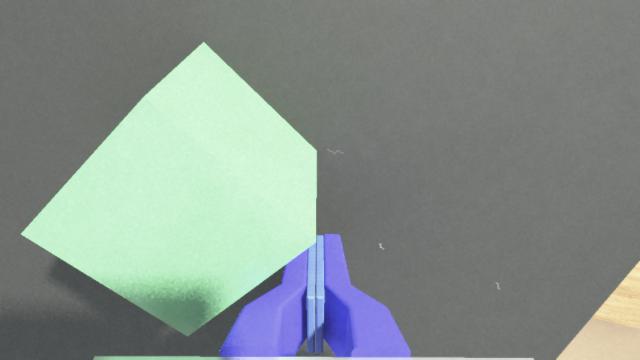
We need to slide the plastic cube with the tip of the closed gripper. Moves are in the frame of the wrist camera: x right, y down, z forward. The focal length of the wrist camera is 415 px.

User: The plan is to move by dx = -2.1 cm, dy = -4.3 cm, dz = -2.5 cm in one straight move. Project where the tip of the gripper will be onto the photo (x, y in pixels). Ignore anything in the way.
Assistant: (237, 122)

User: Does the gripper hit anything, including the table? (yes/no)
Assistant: yes
